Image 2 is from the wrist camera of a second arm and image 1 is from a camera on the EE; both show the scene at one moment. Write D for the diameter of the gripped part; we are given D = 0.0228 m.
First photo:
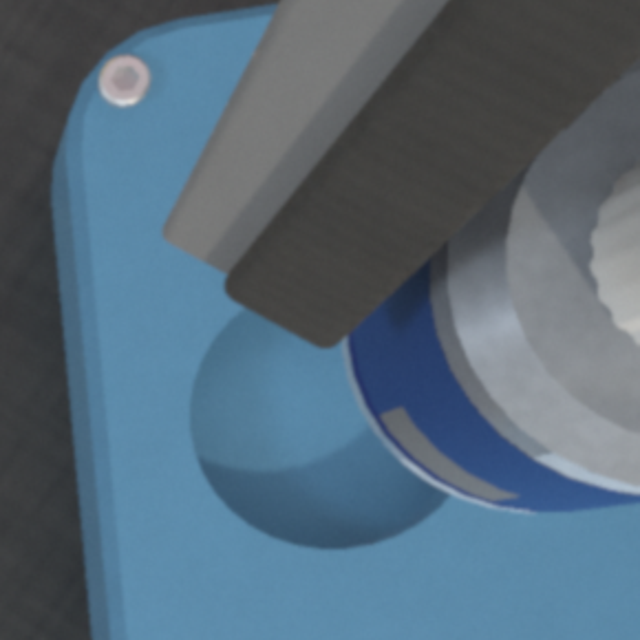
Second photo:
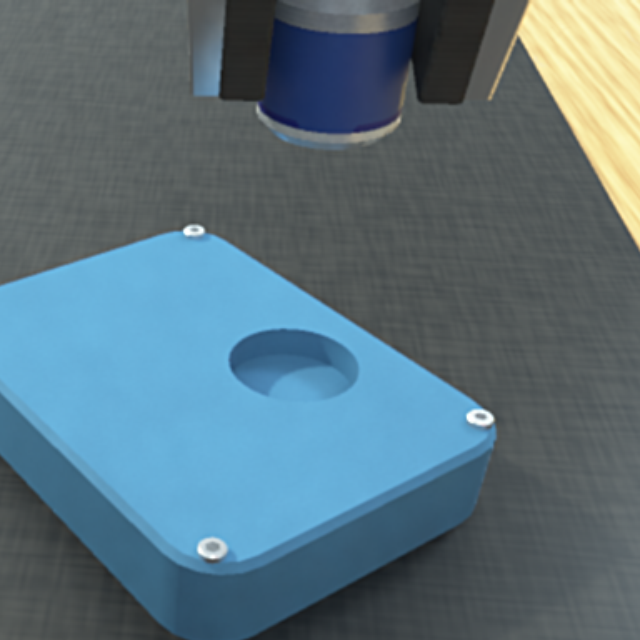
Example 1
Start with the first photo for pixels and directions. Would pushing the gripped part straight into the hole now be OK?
Yes. It's lined up and straight, so push it straight in.
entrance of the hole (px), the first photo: [333, 412]
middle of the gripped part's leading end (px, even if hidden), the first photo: [530, 329]
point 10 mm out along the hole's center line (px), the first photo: [364, 399]
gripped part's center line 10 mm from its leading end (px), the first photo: [602, 299]
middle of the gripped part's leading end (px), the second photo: [326, 125]
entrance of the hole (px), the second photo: [293, 363]
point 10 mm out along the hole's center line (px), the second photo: [299, 318]
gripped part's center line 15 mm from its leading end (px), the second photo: [338, 30]
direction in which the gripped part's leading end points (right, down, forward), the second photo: [0.00, 0.75, 0.66]
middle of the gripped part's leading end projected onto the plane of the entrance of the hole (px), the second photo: [293, 363]
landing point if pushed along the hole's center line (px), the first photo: [334, 413]
